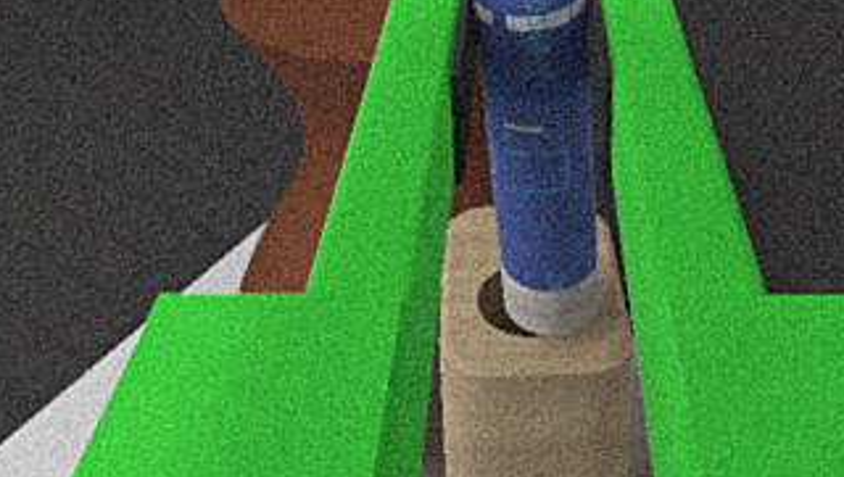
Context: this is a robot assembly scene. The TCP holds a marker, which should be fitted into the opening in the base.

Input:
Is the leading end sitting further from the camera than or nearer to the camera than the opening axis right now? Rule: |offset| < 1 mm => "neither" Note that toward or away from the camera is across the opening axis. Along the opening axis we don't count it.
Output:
nearer
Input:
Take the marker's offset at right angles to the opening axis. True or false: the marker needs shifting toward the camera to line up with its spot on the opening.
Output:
False
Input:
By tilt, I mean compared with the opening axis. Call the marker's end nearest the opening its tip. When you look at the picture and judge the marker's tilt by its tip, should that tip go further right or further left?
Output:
The tip should go further left.
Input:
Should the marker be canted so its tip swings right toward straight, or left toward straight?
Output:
Left
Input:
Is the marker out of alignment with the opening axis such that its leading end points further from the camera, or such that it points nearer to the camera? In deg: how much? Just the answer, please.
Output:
further, 7°
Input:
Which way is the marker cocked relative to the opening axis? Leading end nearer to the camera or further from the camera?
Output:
further
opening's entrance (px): (529, 298)
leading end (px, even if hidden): (552, 299)
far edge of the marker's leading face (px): (551, 267)
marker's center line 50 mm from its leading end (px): (534, 64)
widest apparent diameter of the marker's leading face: 84 px
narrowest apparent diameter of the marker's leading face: 66 px
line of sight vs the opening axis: 50°
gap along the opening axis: 2.6 mm
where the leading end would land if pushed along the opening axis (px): (552, 311)
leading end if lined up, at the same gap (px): (529, 286)
